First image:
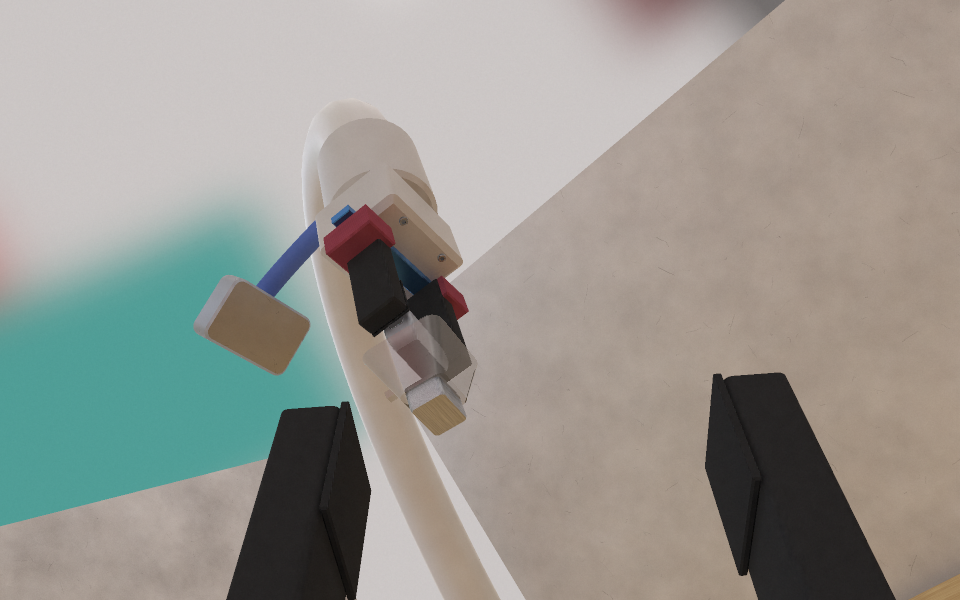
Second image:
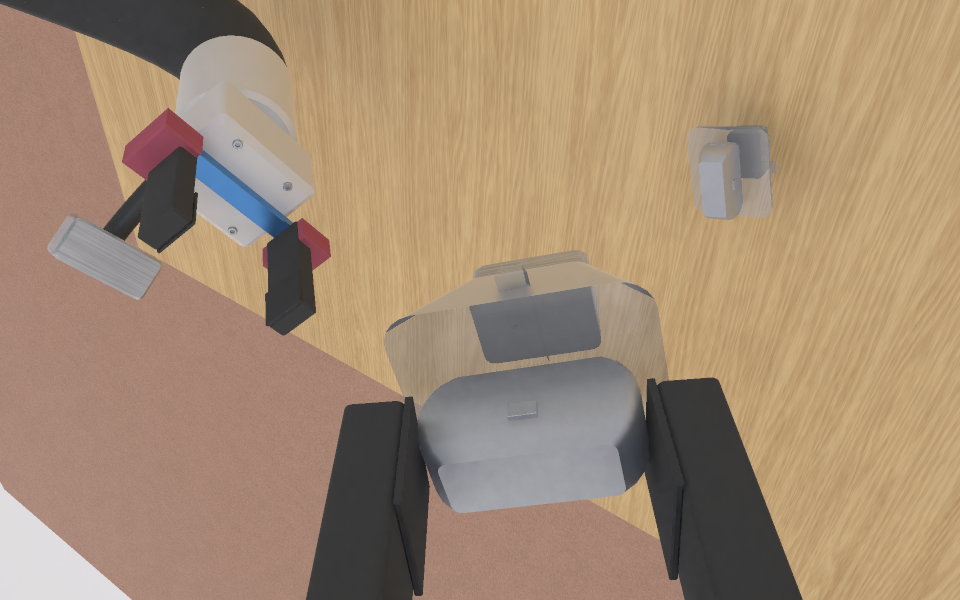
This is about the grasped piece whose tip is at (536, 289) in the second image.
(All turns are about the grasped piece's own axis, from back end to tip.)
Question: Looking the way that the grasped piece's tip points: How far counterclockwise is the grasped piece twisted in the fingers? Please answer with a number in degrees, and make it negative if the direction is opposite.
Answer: +8

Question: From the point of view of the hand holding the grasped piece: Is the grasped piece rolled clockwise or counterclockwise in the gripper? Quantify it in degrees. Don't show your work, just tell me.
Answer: Counterclockwise, 8°

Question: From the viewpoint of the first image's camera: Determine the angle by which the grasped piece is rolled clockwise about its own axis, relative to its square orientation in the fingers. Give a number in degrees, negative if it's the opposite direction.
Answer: +8
